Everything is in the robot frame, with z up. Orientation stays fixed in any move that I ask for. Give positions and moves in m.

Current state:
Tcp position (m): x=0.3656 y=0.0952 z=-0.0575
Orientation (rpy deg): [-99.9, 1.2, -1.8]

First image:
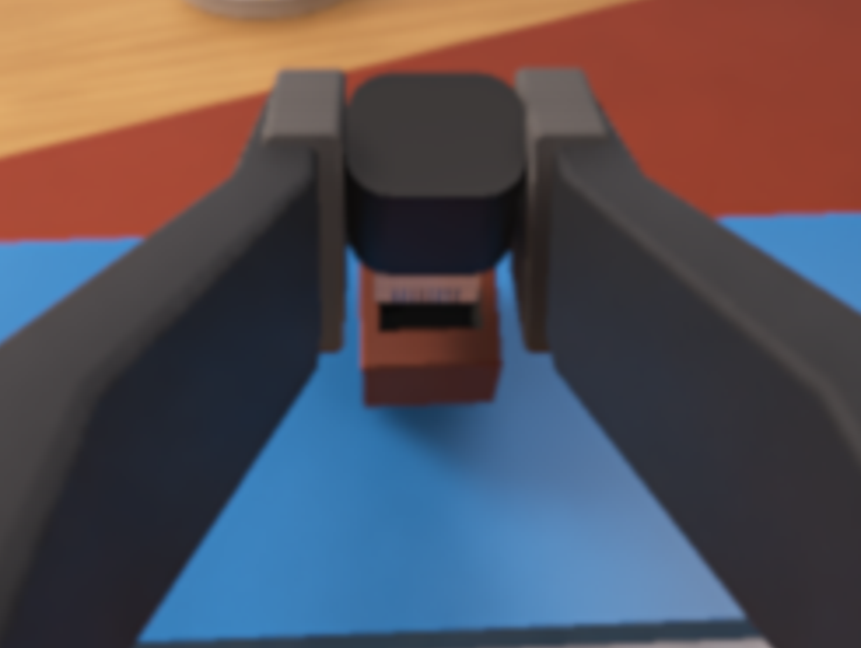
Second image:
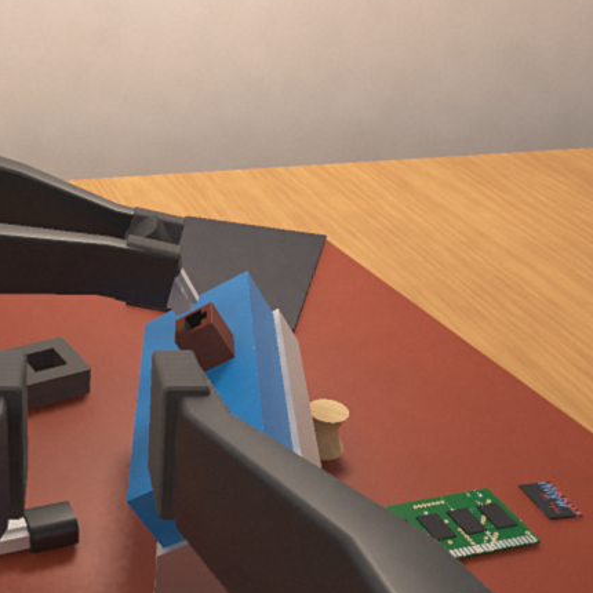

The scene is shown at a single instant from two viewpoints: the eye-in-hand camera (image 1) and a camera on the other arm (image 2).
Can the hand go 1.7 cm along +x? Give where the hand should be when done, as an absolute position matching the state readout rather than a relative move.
x=0.3826 y=0.0952 z=-0.0575
